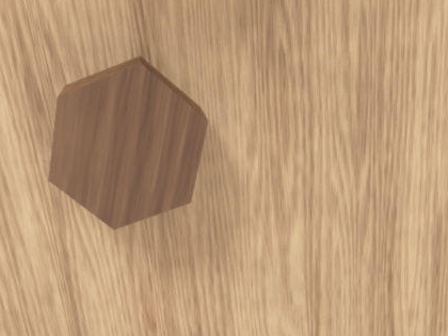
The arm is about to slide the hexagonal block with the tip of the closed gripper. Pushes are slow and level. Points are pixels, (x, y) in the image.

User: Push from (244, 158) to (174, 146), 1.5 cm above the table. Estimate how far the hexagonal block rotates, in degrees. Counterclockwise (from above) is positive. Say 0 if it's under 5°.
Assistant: 0
